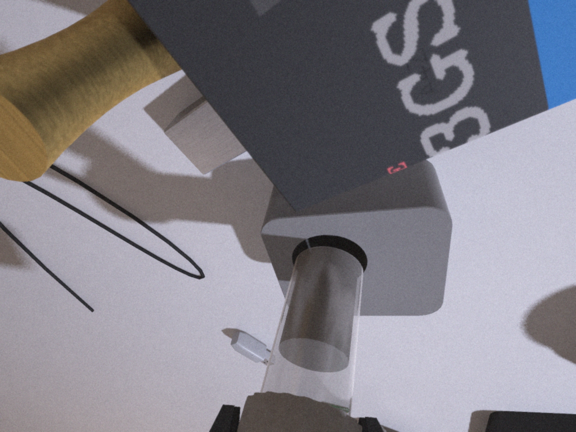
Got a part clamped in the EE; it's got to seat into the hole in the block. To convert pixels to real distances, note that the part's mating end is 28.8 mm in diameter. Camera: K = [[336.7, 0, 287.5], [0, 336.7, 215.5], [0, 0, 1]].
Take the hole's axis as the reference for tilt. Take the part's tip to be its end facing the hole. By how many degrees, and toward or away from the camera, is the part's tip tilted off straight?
1.9 degrees, toward the camera.
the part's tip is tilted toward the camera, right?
yes
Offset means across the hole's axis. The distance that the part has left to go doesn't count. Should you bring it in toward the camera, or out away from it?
In toward the camera
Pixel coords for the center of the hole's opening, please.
(329,261)
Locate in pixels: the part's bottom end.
(328,267)
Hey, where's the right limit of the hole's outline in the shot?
(367,264)
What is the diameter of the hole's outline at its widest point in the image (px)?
76 px
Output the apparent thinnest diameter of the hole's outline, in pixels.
49 px
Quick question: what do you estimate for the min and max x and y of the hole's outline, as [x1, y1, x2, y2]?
[292, 234, 367, 284]
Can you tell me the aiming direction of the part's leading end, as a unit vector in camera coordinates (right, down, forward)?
[0.23, -0.68, 0.70]
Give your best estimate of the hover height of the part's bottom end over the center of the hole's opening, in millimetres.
1 mm
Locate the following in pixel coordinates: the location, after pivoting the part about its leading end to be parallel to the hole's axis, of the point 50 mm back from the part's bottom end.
(321,390)
